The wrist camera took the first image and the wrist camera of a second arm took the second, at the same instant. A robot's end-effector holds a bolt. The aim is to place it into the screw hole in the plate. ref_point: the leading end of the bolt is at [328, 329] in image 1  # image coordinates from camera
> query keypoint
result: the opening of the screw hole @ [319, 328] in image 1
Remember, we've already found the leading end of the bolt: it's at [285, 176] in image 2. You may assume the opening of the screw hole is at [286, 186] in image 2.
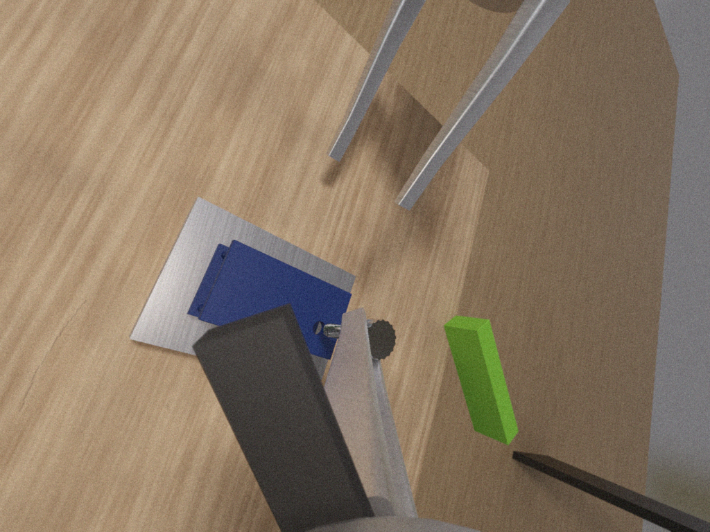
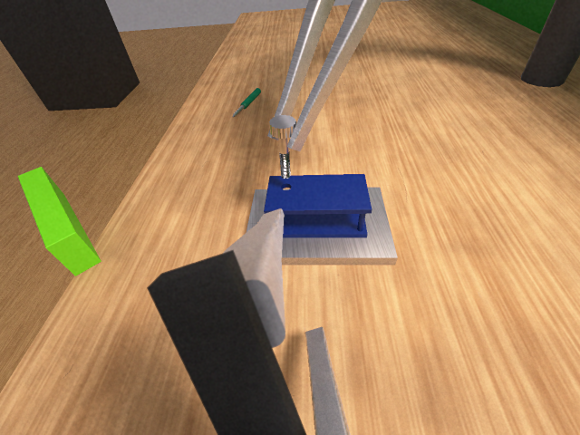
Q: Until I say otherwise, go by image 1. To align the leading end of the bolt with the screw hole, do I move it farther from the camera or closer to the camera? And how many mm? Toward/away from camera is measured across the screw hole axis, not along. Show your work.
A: Image 1: tip at [328, 329], screw hole at [319, 328]
Image 2: tip at [285, 176], screw hole at [286, 186]
Let g be the gap along the axis, d the offset away from image 1's camera, and s the offset downward in image 1
s ≈ -0.4 mm
In image 1 it looks 5.7 mm out along the axis: 0.52 g + 0.85 d = 5.7
In image 2 it looks 9.0 mm out along the axis: 0.77 g + 0.03 d + 0.63 s = 9.0
Solving: g = 12.0 mm, d = -0.7 mm
Answer: Farther, 0.7 mm
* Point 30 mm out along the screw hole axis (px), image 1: [346, 335]
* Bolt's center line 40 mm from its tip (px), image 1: [369, 337]
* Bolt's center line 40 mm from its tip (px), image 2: [283, 133]
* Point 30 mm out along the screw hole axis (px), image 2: [283, 157]
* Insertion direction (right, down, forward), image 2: [0.07, 0.70, 0.71]
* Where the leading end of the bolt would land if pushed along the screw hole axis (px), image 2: [286, 187]
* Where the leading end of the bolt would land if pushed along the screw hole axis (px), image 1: [318, 327]

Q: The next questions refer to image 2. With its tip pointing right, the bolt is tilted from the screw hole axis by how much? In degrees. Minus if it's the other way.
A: -2
